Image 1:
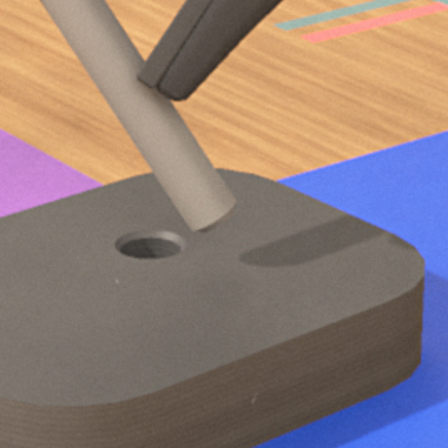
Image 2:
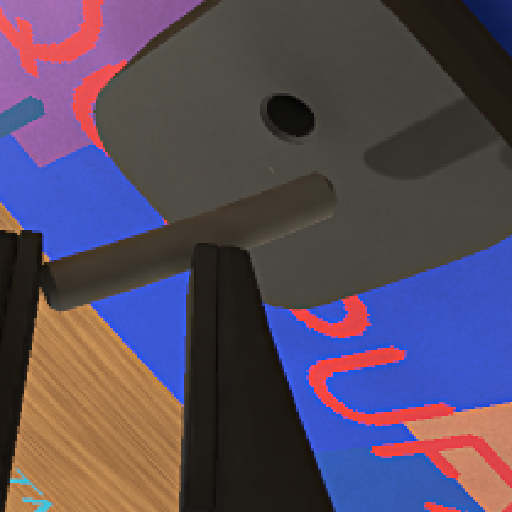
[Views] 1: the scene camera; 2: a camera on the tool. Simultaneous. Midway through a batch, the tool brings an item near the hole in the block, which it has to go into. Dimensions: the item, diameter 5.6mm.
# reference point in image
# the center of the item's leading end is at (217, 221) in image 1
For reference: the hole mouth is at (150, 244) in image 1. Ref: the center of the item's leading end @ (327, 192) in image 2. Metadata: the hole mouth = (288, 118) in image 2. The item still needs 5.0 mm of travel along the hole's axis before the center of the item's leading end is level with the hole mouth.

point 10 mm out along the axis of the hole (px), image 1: (150, 158)
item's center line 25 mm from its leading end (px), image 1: (89, 25)
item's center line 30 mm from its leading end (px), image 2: (78, 279)
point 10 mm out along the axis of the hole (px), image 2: (247, 172)
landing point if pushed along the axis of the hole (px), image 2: (346, 164)
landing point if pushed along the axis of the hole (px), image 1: (217, 264)
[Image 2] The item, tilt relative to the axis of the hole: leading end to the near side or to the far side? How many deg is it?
near side, 12°
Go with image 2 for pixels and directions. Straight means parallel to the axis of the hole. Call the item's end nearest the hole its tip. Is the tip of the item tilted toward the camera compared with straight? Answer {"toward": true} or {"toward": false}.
{"toward": true}
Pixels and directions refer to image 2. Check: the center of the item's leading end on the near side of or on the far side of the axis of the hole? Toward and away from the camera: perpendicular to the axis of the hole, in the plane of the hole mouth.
far side
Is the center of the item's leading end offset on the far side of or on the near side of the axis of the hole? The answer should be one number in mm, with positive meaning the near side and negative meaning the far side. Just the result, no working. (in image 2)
-1.0
